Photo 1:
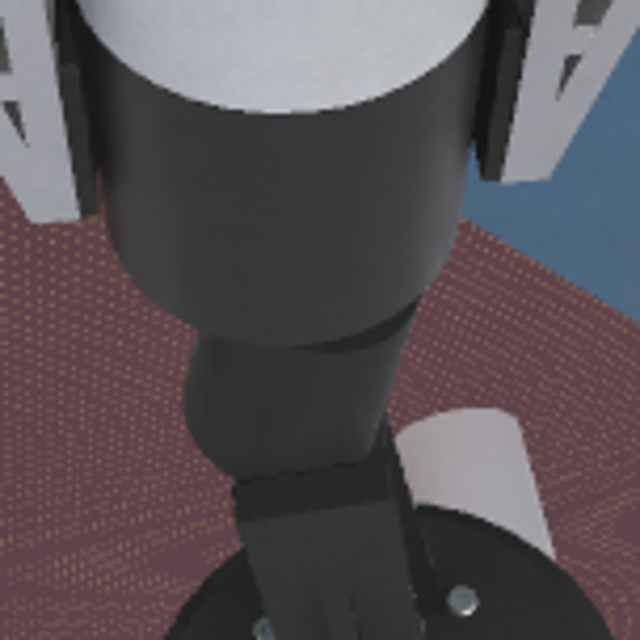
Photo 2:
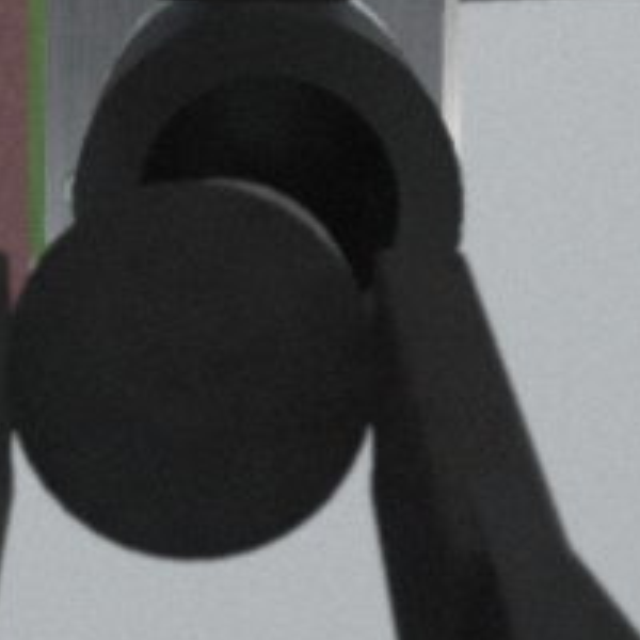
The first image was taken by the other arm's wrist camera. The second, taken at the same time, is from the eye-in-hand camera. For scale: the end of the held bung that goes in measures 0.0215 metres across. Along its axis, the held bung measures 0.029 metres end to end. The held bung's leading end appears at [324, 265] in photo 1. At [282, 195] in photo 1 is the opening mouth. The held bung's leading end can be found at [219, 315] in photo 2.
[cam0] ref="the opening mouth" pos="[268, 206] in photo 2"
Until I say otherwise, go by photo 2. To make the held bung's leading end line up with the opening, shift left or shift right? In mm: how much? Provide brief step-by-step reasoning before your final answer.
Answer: Leading end at [219, 315], opening at [268, 206]
Gap along the axis ≈ 17.3 mm
Pushed straight in, it lands at [219, 262]
Its miss has a component of 48.1 px left
Scale that way ≈ 12.12 px/mm
Offset = 48.1 / 12.12 = 4.0 mm
Answer: Right, 4.0 mm

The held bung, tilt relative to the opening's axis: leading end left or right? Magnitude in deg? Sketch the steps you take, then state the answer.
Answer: Leading end at [219, 315]
20 mm back along its center line: [200, 350]
If it were straight, that would be at [219, 394]
The difference has a component of 18.7 px left
At about 15.41 px/mm, that's 18.7 / 15.41 = 1.2 mm
Its tail end leans asin(1.2 / 20) = 3° that way, so its leading end points right
Answer: Right, 3°

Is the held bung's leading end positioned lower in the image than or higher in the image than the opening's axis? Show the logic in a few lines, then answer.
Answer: Leading end at [219, 315], opening at [268, 206]
Gap along the axis ≈ 17.3 mm
Pushed straight in, it lands at [219, 262]
Its miss has a component of 56.1 px down in the image
Scale that way ≈ 11.98 px/mm
Offset = 56.1 / 11.98 = 4.7 mm
Answer: Lower

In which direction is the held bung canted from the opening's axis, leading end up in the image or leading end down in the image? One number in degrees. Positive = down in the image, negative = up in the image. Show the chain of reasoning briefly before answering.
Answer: Leading end at [219, 315]
20 mm back along its center line: [200, 350]
If it were straight, that would be at [219, 394]
The difference has a component of 43.0 px up in the image
At about 15.17 px/mm, that's 43.0 / 15.17 = 2.8 mm
Its tail end leans asin(2.8 / 20) = 8° that way, so its leading end points down in the image
Answer: 8

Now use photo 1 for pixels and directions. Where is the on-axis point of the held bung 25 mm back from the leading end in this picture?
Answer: [287, 384]

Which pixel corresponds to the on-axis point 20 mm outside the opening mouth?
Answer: [282, 317]

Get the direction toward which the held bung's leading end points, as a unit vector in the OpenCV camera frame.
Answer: [0.13, -0.54, -0.83]

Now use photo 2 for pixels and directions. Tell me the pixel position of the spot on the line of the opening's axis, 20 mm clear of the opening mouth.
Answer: [274, 262]

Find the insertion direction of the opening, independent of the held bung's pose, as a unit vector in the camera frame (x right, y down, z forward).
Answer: [0.01, -0.06, 1.00]

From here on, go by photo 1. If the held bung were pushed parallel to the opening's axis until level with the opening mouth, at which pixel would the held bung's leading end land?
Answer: [328, 156]

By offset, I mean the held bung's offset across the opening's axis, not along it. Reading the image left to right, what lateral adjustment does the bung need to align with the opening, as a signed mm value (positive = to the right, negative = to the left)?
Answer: -4.1 mm

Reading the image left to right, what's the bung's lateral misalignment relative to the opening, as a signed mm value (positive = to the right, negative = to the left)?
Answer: +4.1 mm

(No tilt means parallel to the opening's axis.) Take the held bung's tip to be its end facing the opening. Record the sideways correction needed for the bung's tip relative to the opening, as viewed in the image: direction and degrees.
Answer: Left, 9°

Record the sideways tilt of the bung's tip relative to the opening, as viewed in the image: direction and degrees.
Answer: Right, 9°

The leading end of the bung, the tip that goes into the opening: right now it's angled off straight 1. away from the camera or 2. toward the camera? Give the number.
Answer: 2
